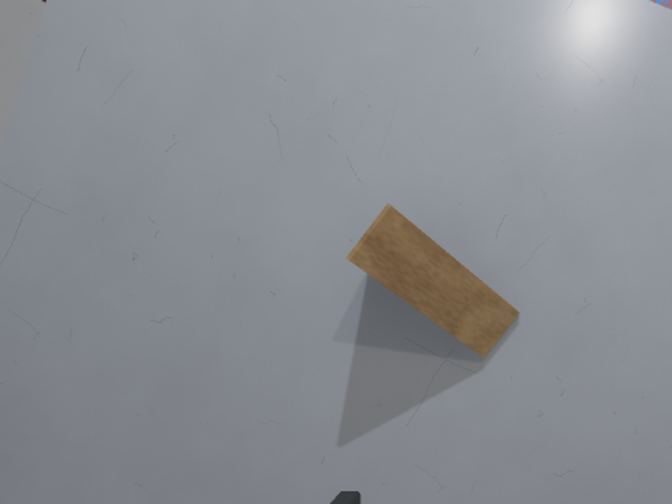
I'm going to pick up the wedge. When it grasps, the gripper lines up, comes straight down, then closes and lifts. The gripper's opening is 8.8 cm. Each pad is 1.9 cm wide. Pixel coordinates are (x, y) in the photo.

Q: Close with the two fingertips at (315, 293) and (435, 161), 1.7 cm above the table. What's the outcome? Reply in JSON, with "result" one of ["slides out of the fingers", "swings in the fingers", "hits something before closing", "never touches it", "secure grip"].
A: {"result": "secure grip"}
